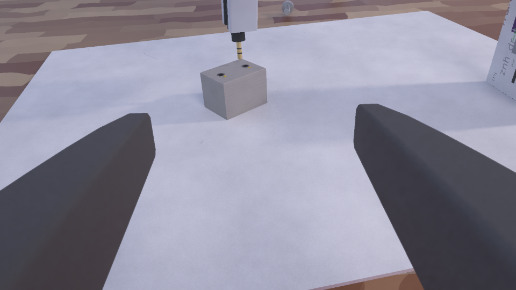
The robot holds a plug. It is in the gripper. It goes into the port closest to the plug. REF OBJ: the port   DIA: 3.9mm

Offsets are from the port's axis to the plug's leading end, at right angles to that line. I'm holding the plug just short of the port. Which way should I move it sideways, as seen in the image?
Right.

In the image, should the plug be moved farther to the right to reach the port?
Yes

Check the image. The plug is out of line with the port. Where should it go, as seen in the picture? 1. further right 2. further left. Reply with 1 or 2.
1

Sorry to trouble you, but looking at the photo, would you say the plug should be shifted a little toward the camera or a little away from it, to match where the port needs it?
toward
